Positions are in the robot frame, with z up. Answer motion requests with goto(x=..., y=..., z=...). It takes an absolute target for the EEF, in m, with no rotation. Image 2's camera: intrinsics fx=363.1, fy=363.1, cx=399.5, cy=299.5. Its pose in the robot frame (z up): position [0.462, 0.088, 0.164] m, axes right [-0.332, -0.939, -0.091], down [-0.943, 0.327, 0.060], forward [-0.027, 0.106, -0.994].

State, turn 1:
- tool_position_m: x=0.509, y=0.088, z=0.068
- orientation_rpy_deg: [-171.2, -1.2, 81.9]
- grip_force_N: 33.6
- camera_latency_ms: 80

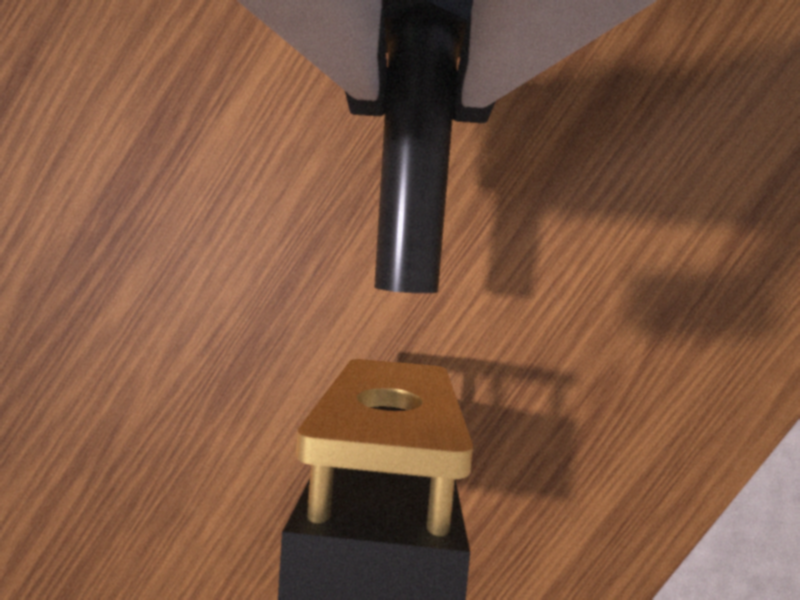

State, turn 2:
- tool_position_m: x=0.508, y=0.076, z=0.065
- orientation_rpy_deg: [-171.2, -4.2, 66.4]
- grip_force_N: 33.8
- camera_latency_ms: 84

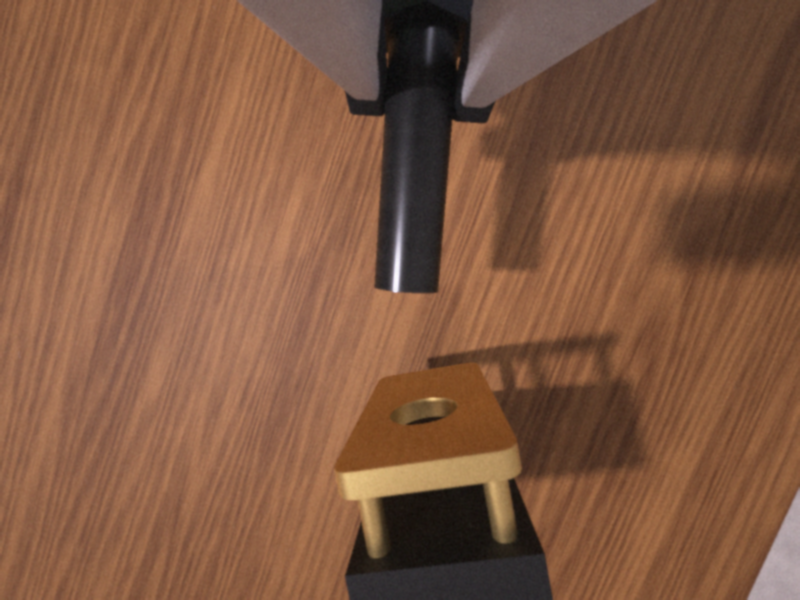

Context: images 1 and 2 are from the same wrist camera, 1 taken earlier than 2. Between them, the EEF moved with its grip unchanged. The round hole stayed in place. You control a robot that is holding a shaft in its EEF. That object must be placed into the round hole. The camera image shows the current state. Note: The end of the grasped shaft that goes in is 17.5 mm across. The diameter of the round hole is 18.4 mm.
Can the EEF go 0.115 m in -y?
goto(x=0.508, y=-0.039, z=0.065)
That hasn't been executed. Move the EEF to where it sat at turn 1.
goto(x=0.509, y=0.088, z=0.068)
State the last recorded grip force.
33.8 N
